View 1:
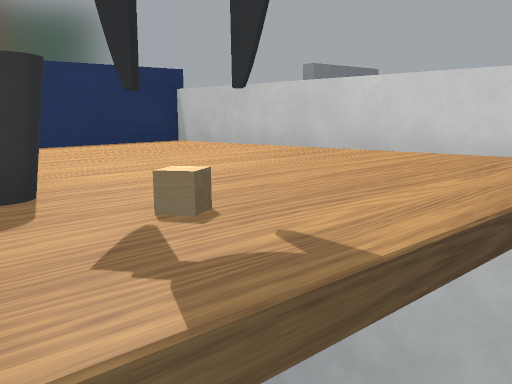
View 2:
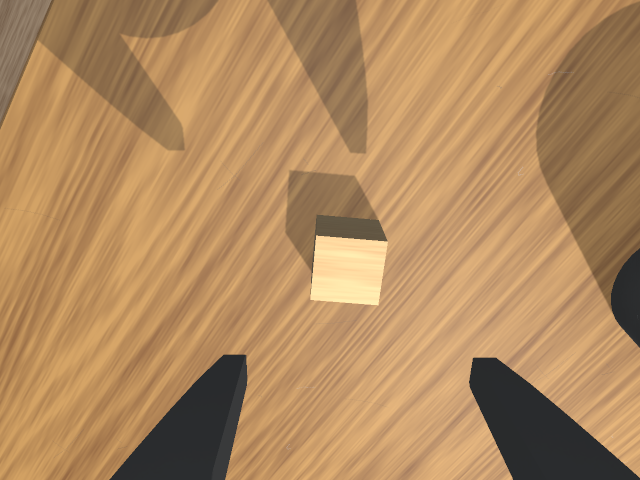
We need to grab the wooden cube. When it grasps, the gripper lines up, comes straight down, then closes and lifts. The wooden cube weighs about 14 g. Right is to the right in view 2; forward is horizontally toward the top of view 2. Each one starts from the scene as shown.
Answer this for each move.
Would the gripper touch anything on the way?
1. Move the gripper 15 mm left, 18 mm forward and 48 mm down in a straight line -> No.
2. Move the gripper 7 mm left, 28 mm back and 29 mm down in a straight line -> No.
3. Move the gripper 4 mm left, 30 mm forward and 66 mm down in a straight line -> No.
